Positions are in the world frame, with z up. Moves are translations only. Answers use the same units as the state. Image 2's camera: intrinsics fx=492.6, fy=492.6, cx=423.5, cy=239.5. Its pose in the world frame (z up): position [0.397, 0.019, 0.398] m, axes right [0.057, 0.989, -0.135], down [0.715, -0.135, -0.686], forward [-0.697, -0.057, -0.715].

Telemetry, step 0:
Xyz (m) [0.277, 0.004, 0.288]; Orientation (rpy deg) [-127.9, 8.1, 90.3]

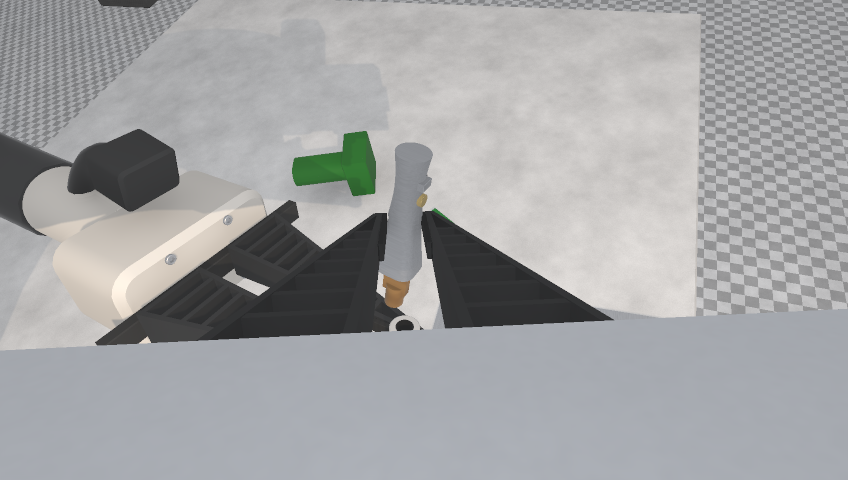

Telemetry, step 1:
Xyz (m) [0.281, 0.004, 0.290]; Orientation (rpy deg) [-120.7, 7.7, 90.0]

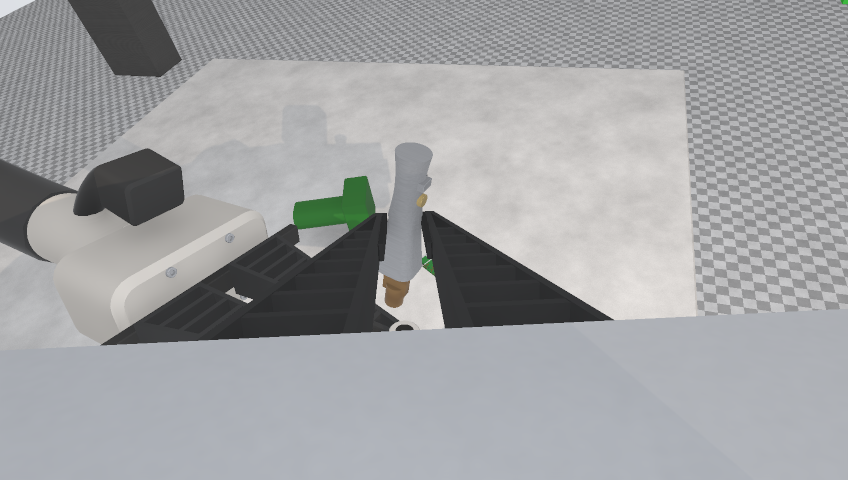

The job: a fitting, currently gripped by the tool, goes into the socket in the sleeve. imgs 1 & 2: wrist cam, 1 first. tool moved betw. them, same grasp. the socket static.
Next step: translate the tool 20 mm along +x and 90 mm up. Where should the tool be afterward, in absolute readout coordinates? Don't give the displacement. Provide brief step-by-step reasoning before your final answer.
Now at [0.281, 0.004, 0.290]
Move by [0.020, 0.000, 0.090]
x: 0.281 + 0.020 = 0.301
y: 0.004 + 0.000 = 0.004
z: 0.290 + 0.090 = 0.380
Answer: [0.301, 0.004, 0.380]

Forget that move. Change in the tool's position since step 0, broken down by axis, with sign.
[0.004, 0.000, 0.002]
